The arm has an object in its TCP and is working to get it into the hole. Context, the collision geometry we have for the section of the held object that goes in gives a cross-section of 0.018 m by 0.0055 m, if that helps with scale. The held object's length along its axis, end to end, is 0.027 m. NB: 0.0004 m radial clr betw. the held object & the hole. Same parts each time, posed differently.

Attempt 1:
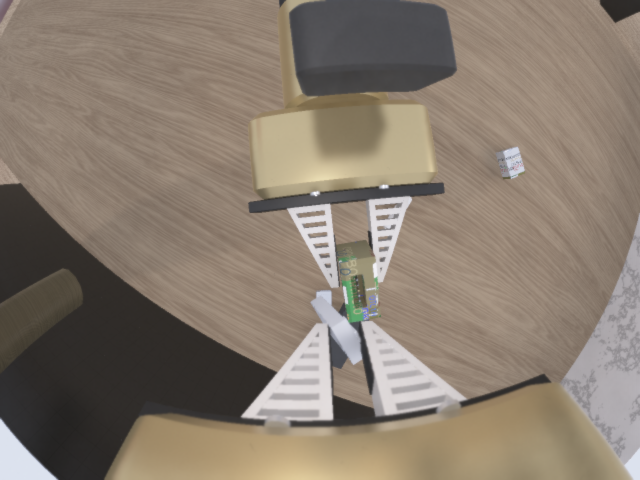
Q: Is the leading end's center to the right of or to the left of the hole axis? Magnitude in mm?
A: 17 mm left
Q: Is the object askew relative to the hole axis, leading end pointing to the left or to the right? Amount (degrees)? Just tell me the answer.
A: 19 deg left
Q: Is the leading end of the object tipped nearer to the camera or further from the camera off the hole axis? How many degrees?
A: 6 deg further
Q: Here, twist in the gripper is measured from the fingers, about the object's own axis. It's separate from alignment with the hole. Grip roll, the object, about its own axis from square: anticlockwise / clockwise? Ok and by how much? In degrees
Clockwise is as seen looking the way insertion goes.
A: 25 deg anticlockwise
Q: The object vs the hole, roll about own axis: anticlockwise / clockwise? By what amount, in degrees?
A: 16 deg anticlockwise
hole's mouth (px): (359, 292)
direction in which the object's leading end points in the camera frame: [-0.32, -0.13, 0.94]

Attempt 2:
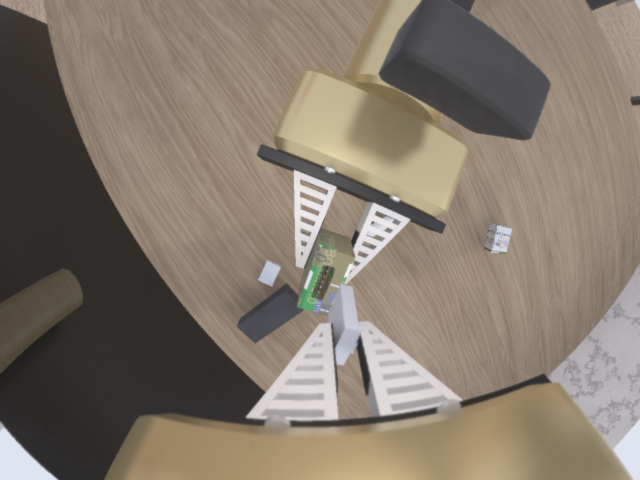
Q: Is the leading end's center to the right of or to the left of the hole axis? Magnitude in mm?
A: 7 mm right
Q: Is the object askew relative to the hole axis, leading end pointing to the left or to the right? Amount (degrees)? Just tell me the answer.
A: 1 deg right
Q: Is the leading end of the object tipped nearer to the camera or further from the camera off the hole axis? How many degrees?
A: 5 deg nearer
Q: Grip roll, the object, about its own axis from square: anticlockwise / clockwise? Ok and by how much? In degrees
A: 17 deg clockwise
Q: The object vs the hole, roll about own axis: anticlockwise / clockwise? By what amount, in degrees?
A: 4 deg anticlockwise
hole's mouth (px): (322, 283)
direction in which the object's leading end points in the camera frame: [0.00, -0.43, 0.90]

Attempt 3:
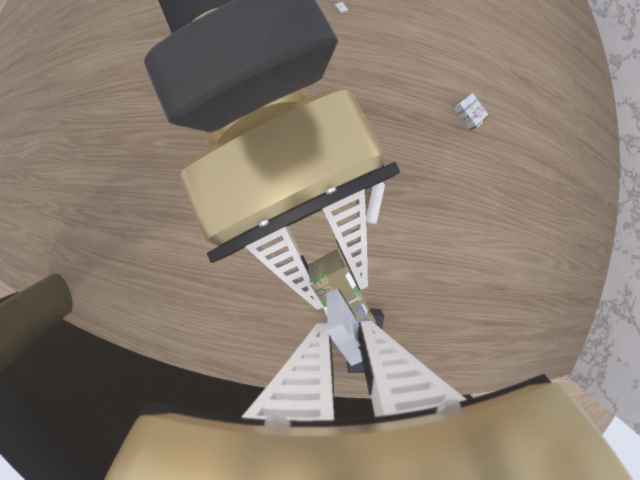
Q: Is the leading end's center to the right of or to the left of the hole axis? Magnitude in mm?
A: 0 mm
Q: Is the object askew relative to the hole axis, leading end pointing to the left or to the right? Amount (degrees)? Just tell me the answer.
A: 5 deg right
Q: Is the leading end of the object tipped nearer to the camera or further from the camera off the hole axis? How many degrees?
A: 1 deg nearer
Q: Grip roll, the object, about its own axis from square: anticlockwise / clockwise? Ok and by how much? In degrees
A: 27 deg anticlockwise
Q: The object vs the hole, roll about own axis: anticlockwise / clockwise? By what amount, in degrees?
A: 1 deg anticlockwise
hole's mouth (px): (342, 307)
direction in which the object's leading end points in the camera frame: [-0.01, -0.30, 0.96]

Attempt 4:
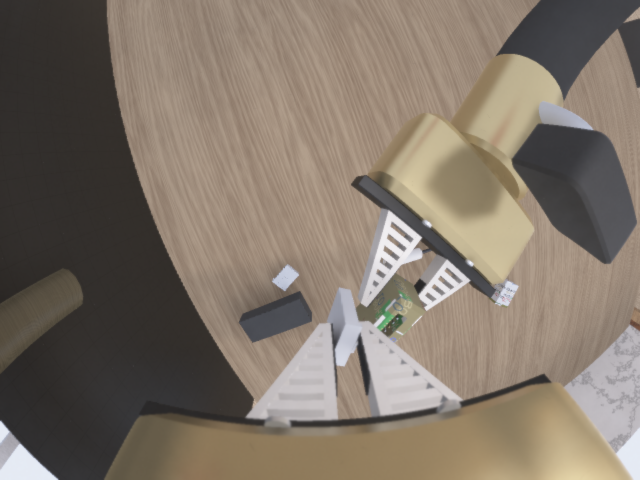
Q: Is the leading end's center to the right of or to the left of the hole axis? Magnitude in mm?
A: 21 mm left
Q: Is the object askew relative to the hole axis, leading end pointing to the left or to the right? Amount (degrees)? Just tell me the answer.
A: 4 deg left
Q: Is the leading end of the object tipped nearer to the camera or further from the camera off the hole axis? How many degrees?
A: 2 deg further
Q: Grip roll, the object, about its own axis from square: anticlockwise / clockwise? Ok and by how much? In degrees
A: 17 deg clockwise
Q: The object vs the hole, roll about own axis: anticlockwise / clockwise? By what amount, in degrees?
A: 17 deg anticlockwise
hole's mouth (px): (389, 329)
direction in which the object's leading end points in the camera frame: [-0.03, -0.32, 0.95]

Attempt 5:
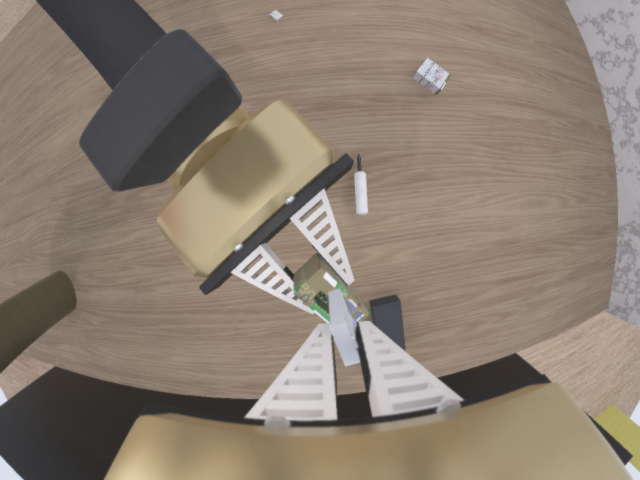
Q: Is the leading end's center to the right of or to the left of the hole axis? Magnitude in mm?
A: 4 mm right
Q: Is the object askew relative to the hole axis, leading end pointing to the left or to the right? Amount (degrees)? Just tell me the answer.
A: 6 deg right
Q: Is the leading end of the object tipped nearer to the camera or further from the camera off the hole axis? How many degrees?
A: 3 deg nearer
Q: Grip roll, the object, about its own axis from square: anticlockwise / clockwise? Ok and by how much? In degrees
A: 17 deg anticlockwise
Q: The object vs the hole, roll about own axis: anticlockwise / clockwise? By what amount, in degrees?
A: 25 deg clockwise
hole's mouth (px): (330, 307)
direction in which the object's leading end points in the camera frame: [-0.01, -0.30, 0.96]

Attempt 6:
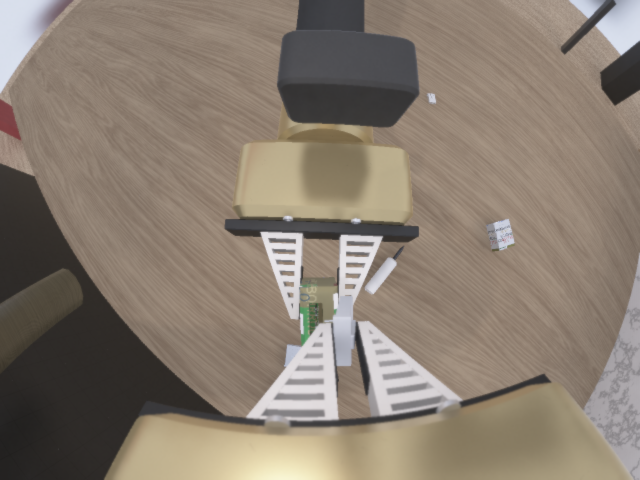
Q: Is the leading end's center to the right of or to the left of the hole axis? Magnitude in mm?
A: 14 mm right
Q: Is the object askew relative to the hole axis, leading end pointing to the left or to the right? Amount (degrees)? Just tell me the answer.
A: 9 deg right
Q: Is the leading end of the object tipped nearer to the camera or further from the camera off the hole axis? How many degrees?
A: 3 deg nearer
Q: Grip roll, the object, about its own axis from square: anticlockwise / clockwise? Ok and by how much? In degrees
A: 0 deg
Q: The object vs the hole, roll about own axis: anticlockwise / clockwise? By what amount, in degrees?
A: 1 deg anticlockwise
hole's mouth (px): (316, 322)
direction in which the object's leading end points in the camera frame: [0.14, -0.09, 0.99]
